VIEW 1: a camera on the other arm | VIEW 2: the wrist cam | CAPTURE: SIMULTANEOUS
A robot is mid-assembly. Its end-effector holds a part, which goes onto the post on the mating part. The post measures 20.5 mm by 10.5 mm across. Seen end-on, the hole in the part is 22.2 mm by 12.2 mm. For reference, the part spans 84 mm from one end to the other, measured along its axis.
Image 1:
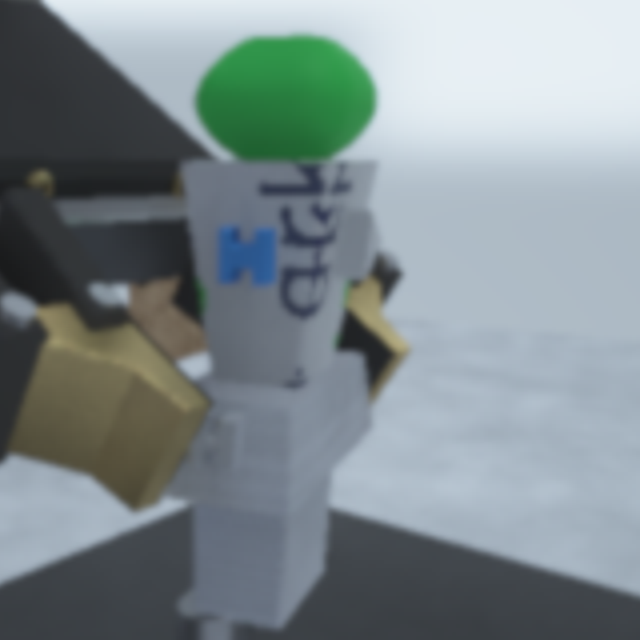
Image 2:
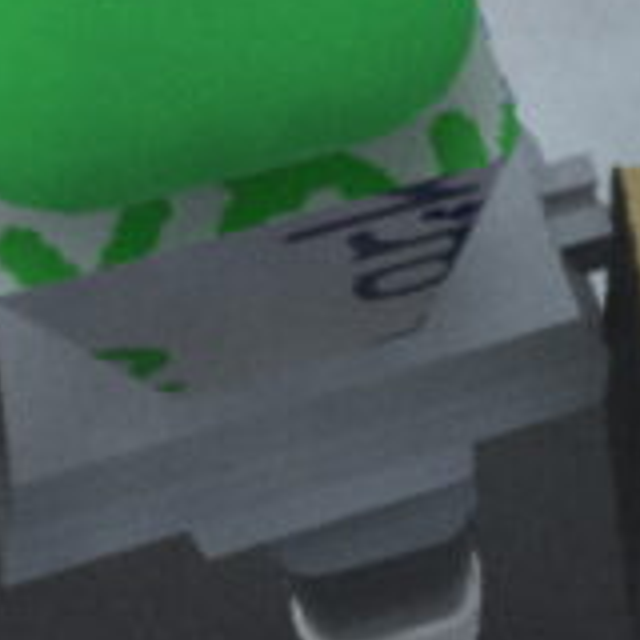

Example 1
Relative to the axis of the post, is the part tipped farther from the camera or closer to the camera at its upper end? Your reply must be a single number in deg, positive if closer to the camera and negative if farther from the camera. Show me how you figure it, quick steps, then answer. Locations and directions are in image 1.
If it were straight, the part would be seen about 64° from end-on
It's seen about 64° from end-on
Its upper end leans 64 - 64 = 0°
Answer: 0

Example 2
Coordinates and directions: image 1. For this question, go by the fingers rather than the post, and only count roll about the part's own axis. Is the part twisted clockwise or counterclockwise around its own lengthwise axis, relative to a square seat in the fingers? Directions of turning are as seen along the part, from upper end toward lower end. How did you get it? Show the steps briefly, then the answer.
Across its lower end, its midline runs from [219, 581] to [303, 598]
Square in the fingers, that would run from [226, 576] to [297, 604]
So it's rolled about 17° counterclockwise
Answer: Counterclockwise

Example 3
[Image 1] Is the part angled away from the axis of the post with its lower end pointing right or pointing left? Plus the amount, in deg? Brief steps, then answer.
Lower end at [260, 590]
50 mm back along its center line: [277, 301]
If it were straight, that would be at [277, 301]
The difference has a component of 0.0 px left
At about 6.49 px/mm, that's 0.0 / 6.49 = 0.0 mm
Its upper end leans asin(0.0 / 50) = 0° that way
Answer: 0°

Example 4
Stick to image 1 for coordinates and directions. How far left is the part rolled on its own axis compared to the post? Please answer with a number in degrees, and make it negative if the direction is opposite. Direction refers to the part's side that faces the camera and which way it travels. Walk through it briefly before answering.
Across its lower end, its midline runs from [219, 581] to [303, 598]
Matched to the post, that would run from [220, 581] to [303, 599]
So it's rolled about 2° right
Answer: -2
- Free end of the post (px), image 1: [218, 594]
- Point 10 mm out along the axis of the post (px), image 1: [219, 544]
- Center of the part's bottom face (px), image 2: [322, 435]
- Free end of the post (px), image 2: [369, 503]
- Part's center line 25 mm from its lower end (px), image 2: [296, 344]
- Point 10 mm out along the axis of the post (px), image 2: [363, 474]
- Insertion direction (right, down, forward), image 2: [-0.02, 0.54, 0.84]
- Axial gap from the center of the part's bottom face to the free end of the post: 1.2 mm
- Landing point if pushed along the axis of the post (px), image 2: [323, 439]
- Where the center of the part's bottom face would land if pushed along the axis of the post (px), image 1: [260, 596]

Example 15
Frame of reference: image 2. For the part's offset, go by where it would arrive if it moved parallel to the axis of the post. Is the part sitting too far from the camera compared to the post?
Yes

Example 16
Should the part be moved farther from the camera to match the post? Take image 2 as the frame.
No

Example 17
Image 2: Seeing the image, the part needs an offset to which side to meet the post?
The right

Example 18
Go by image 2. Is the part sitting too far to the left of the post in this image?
Yes
